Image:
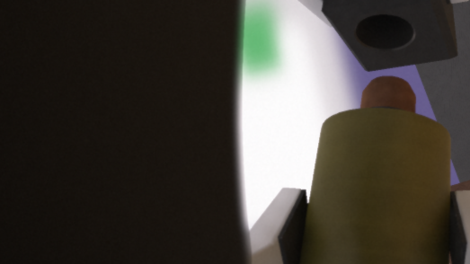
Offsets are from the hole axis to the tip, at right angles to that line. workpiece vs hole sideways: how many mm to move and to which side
2.0 mm, left
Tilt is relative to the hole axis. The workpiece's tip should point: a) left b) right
a
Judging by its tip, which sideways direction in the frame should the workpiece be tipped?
Left
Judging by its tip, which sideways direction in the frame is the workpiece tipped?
Right
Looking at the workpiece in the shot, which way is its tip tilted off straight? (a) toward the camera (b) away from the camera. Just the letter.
b
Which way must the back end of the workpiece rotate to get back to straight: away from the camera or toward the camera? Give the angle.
Away from the camera, 4°
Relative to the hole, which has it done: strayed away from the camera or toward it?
away
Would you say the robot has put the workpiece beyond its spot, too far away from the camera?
Yes
